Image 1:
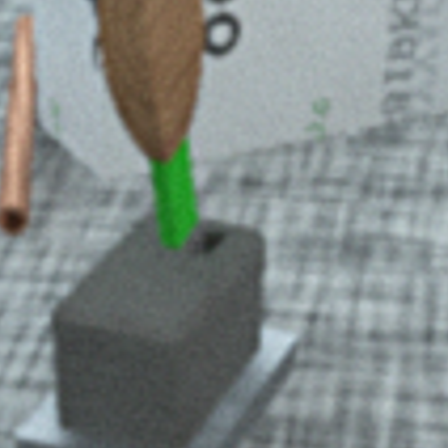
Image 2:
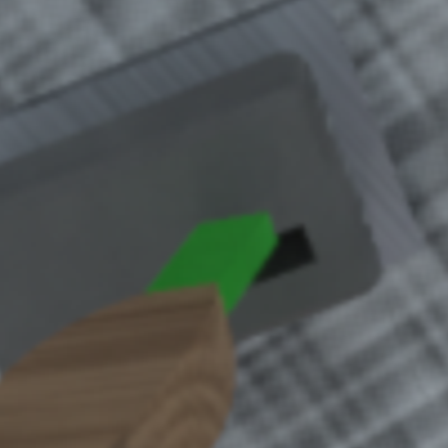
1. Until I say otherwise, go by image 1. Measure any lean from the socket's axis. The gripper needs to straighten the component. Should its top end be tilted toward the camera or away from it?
away

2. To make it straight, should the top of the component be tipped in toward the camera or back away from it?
It should be tipped 17.3 degrees back away from the camera.

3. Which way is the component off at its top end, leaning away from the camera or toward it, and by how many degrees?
Toward the camera, 17.3°

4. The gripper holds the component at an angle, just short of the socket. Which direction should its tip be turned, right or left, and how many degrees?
Left, 6.2 degrees

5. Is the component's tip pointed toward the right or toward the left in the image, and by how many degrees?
Toward the right, 6.2°

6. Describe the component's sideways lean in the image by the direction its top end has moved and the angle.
Left, 6.2°

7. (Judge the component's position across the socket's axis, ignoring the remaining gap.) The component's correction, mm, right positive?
5 mm

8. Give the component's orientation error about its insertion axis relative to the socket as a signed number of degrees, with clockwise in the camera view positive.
5.9°
